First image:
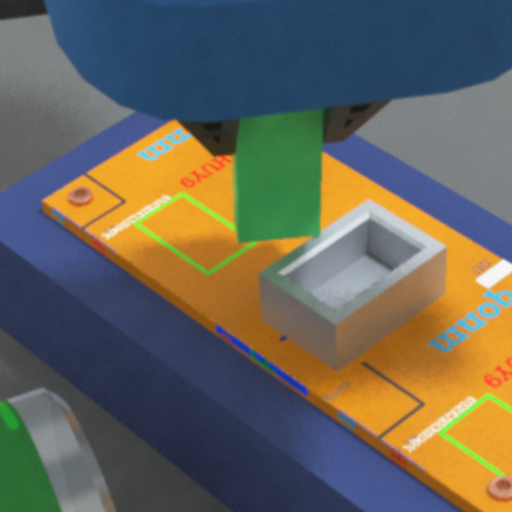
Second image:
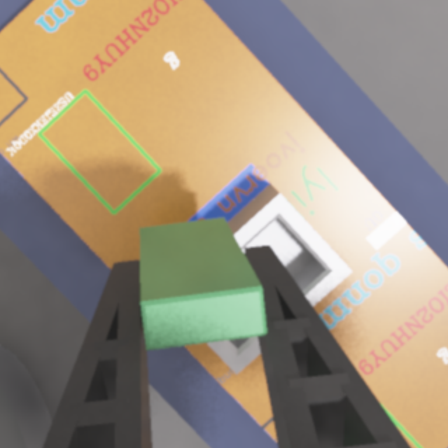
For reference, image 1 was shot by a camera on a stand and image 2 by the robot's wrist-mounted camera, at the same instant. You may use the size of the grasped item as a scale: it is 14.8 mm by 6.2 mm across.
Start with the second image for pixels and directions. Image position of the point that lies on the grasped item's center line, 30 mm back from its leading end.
[198, 296]
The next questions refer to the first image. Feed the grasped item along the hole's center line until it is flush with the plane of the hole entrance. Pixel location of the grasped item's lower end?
[276, 232]
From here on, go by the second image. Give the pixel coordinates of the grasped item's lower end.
[183, 239]
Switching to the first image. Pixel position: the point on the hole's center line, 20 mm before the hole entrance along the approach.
[351, 171]
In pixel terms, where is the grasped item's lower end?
[276, 229]
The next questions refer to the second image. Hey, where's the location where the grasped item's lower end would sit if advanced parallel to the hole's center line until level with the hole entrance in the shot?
[183, 238]
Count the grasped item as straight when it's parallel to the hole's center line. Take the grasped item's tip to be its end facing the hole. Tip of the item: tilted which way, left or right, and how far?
2° to the left
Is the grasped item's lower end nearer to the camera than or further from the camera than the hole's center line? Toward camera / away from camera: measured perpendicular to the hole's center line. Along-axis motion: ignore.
nearer
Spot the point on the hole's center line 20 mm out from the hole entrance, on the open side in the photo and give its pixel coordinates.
[275, 326]
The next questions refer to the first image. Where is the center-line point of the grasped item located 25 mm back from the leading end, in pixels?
[277, 120]
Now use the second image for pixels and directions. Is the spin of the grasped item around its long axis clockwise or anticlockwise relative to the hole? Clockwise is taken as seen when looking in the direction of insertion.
clockwise
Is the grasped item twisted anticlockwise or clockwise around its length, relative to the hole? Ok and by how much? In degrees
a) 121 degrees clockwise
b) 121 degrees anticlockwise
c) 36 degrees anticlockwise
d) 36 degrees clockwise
d
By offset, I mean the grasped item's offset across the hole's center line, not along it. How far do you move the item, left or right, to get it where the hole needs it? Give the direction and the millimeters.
10.4 mm right
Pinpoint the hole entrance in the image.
[258, 285]
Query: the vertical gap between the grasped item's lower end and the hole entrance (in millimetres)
0.5 mm
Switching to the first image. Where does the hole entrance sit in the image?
[352, 259]
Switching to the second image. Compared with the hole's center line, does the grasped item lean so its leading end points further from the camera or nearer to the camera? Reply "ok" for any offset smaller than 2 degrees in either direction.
ok
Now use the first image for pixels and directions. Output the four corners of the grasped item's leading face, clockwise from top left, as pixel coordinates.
[236, 223], [312, 216], [317, 236], [240, 243]
